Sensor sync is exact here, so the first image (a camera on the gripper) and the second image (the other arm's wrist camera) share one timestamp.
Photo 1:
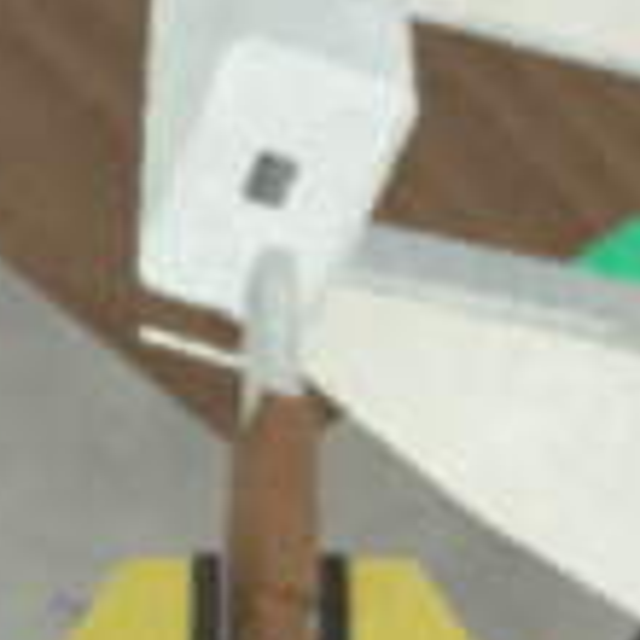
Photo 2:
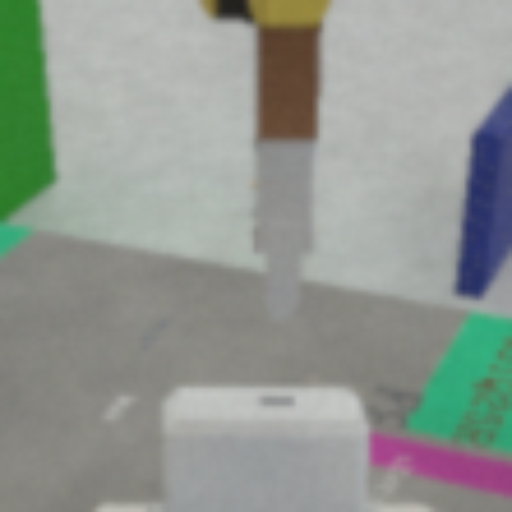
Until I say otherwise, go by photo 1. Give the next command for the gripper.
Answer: It's lined up and straight, so slide it straight in.

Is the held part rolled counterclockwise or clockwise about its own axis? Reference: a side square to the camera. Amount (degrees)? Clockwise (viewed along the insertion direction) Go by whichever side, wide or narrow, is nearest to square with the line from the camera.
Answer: Can't tell exactly from this view: somewhere between 45 degrees clockwise and 16 degrees clockwise. A closer look or another angle would help.
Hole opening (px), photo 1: (270, 180)
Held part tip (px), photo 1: (270, 255)
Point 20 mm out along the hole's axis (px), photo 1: (272, 371)
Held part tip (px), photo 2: (281, 319)
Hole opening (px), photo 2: (278, 400)
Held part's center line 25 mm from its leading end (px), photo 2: (288, 52)
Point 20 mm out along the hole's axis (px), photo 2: (284, 201)
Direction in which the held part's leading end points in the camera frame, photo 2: [0.00, 0.91, 0.41]
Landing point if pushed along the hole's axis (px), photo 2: (279, 399)
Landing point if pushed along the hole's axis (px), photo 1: (269, 179)

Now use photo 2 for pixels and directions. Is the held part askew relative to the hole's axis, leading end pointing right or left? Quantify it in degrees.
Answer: 0 degrees
